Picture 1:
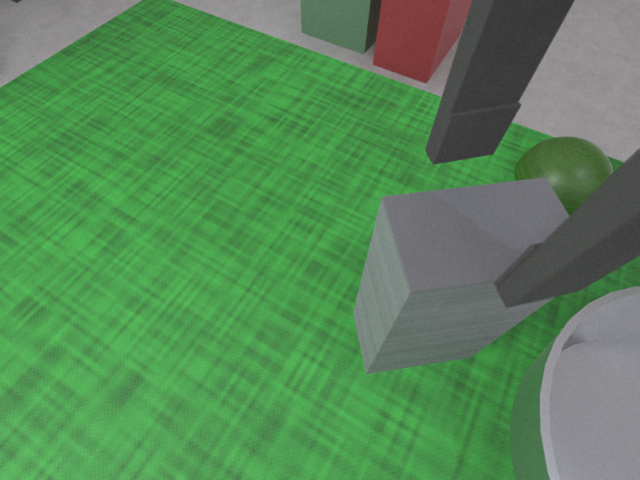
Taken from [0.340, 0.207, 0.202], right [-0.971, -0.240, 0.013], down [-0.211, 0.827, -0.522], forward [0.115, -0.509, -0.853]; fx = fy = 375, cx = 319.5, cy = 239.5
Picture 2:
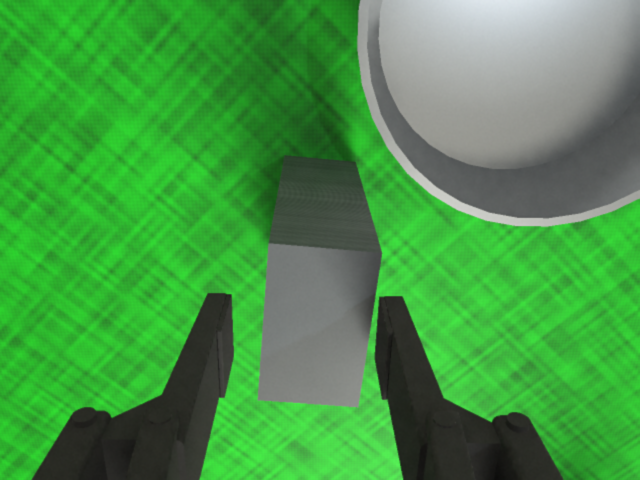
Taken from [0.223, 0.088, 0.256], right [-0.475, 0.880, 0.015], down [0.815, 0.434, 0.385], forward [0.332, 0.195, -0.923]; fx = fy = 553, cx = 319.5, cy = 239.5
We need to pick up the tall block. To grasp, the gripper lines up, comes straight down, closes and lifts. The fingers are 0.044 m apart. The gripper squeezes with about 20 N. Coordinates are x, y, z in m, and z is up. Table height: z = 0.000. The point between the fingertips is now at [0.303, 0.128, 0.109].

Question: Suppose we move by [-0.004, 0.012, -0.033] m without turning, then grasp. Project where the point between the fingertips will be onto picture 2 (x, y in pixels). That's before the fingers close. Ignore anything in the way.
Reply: [338, 284]

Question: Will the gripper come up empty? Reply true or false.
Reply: true
